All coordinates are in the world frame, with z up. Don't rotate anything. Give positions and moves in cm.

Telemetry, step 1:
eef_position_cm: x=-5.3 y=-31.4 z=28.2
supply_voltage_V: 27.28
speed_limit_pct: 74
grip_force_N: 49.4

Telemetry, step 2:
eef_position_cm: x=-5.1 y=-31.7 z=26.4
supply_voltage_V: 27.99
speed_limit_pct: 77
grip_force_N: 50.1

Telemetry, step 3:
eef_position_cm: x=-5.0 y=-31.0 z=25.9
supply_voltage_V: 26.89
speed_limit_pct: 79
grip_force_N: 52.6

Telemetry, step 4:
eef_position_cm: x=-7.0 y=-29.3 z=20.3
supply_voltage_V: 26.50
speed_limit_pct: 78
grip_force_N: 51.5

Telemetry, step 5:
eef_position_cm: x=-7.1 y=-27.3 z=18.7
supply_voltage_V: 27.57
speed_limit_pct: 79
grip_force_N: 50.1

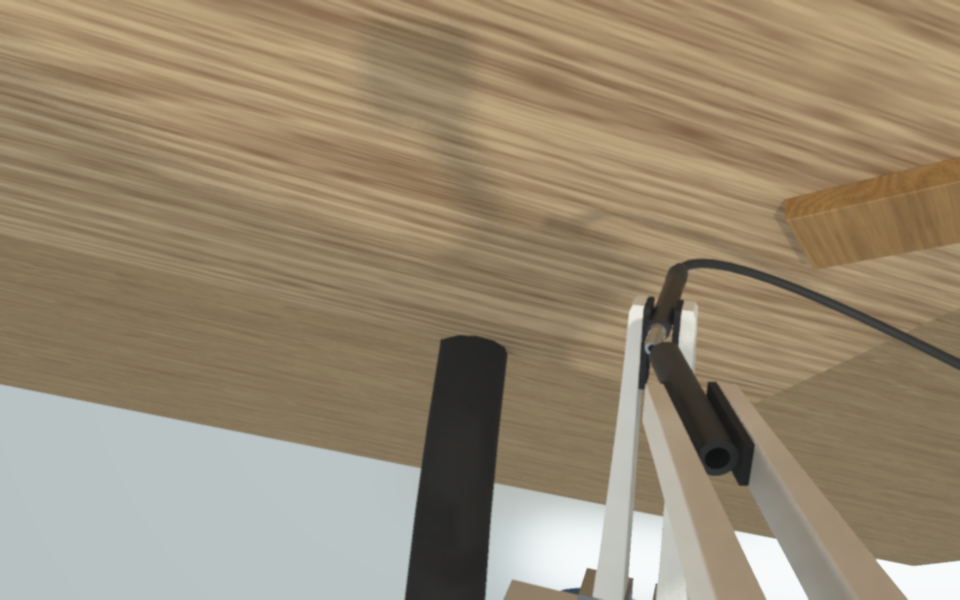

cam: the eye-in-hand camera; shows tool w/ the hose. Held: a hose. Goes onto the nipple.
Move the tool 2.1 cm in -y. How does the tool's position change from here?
x=0.0 y=-2.1 z=0.0
